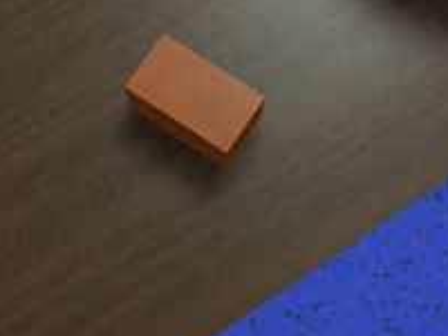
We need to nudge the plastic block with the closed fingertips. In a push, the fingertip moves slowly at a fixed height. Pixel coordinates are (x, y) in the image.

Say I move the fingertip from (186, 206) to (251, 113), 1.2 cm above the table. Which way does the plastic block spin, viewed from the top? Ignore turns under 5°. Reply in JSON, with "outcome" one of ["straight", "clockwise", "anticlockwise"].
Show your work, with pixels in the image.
In the image, it goes mostly up.
The center of mass is at (194, 102).
The push's line passes right of the center of mass.
Pushing up, right of the center of mass, turns it counterclockwise.
Answer: {"outcome": "anticlockwise"}
